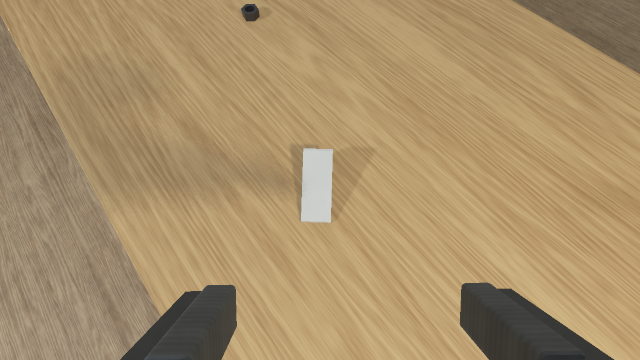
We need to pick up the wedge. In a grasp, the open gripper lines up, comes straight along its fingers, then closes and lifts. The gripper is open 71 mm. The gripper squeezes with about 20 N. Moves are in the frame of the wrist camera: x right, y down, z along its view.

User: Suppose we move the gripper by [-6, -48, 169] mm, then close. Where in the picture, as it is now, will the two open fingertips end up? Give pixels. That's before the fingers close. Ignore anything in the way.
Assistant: [284, 171] and [361, 170]

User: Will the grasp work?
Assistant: Yes.
